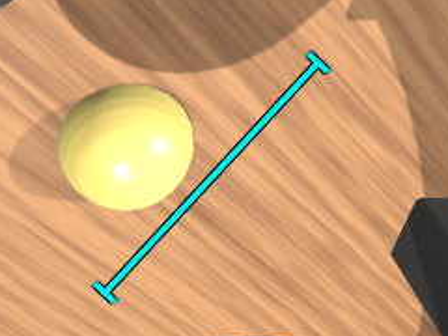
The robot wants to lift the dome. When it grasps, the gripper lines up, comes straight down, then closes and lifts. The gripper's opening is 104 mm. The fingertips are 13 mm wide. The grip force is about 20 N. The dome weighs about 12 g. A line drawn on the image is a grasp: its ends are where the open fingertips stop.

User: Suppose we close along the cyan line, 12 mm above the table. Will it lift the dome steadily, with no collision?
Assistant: No.
